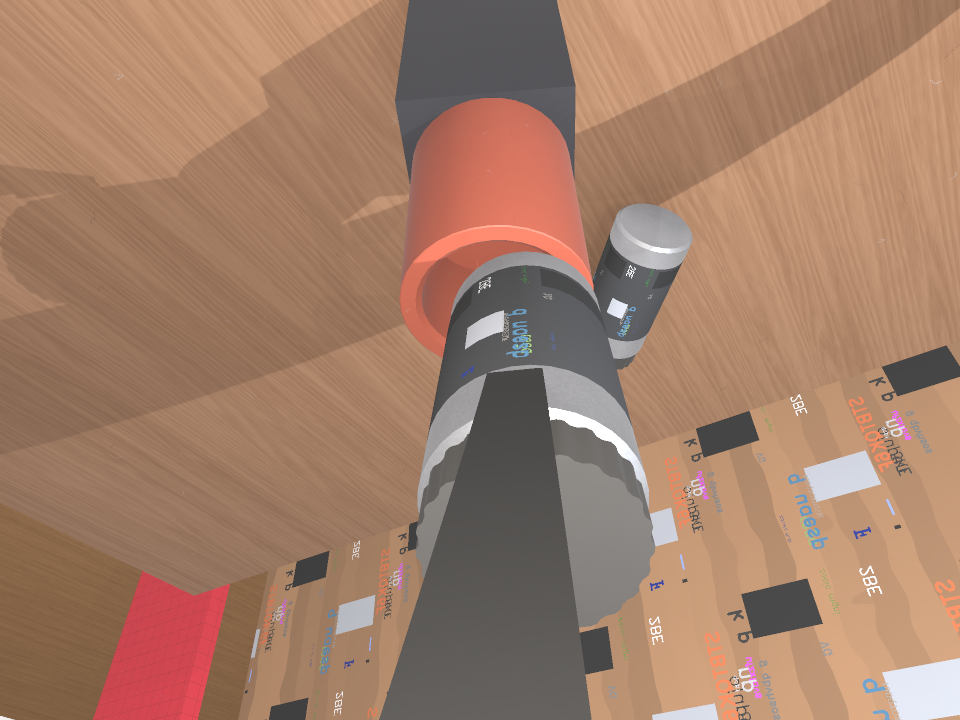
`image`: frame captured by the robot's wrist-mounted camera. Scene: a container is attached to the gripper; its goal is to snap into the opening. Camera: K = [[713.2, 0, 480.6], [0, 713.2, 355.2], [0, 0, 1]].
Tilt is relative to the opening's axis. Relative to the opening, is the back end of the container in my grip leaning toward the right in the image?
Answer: No
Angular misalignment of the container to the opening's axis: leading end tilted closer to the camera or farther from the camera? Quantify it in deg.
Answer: 20° farther
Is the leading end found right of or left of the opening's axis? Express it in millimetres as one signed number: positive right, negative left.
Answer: 9
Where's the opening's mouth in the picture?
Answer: (496, 304)
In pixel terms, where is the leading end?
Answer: (525, 320)
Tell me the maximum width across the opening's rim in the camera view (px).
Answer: 150
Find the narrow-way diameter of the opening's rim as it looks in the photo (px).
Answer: 110
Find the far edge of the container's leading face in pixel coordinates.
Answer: (527, 379)
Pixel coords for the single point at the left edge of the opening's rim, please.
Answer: (422, 309)
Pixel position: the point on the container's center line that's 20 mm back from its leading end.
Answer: (526, 346)
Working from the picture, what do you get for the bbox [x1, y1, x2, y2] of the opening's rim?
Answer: [421, 245, 571, 356]
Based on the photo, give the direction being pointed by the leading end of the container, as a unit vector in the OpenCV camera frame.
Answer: [0.04, -0.45, 0.89]
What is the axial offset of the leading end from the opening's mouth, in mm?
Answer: 8
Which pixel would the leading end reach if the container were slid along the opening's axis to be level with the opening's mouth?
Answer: (523, 304)
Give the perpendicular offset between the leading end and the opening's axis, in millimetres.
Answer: 9
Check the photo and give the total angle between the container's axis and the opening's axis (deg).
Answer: 20
